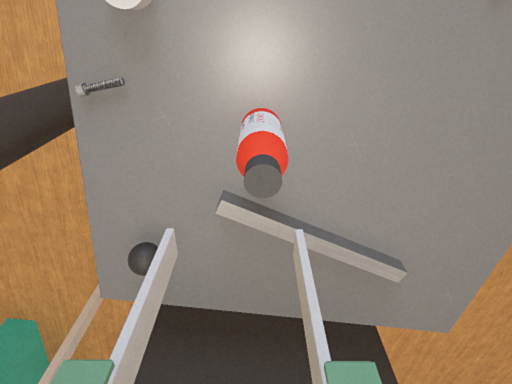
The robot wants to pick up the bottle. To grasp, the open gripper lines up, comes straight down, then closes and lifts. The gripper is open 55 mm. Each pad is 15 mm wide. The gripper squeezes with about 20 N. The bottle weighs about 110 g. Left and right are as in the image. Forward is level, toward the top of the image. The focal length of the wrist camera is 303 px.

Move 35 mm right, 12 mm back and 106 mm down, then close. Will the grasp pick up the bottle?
No.
